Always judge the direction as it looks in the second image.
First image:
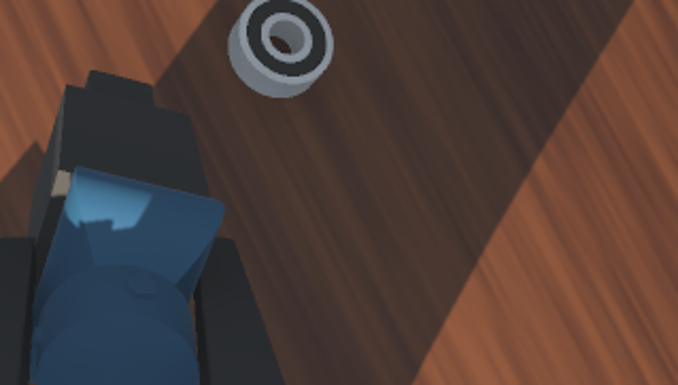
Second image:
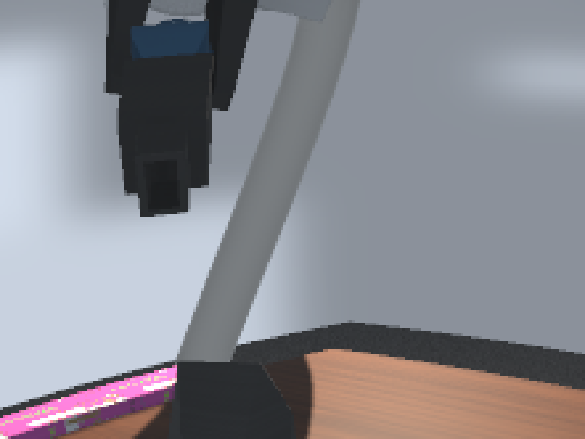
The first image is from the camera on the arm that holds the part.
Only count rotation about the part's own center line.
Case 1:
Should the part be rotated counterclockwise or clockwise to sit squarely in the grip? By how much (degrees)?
Clockwise, 16°

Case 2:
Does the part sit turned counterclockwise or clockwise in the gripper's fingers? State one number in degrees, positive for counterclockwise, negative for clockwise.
16

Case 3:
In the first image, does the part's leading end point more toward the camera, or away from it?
Away
